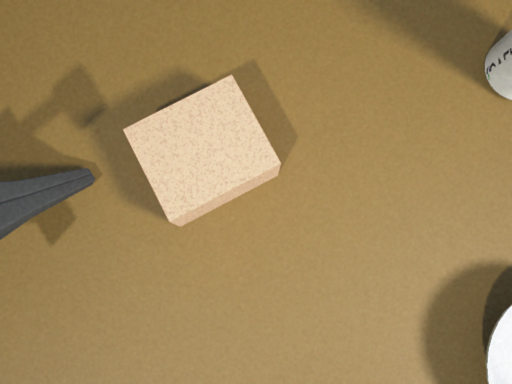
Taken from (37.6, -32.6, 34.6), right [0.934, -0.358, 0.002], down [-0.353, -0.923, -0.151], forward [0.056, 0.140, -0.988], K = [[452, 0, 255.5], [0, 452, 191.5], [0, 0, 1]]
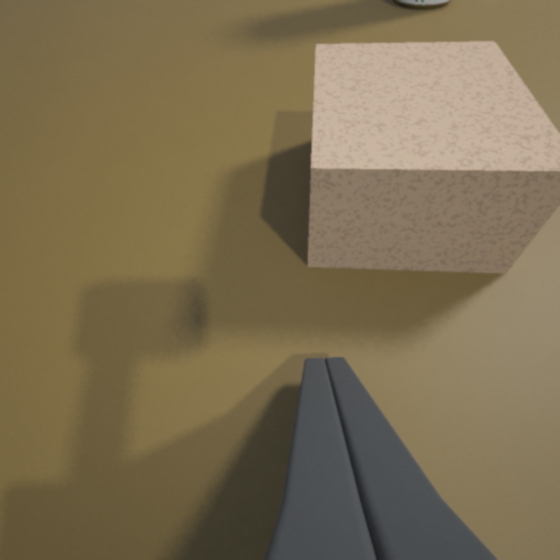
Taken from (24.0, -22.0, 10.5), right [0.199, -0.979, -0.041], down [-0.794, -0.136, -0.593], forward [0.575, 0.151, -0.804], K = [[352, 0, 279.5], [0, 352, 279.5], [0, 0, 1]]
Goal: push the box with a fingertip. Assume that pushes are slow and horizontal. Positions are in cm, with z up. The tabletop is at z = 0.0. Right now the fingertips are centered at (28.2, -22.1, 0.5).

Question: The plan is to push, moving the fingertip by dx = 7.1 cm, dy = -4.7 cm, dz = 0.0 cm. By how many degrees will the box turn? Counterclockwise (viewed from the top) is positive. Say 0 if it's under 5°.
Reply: 24

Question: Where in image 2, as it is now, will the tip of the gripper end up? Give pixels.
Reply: (466, 219)
